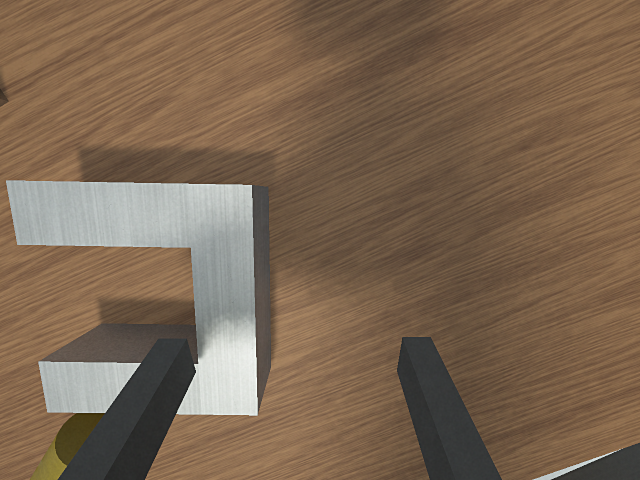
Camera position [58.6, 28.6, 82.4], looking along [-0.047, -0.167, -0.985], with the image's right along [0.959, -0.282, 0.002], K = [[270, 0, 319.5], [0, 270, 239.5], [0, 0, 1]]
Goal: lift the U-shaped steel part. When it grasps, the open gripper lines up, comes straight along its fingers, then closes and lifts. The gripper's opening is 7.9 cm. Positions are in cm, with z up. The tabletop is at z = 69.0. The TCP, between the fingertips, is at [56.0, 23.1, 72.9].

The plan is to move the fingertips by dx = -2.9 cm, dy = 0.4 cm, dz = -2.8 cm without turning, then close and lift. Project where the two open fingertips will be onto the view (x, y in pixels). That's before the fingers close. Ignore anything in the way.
[160, 327] and [321, 326]

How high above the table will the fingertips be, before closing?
1.1 cm

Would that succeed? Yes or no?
No
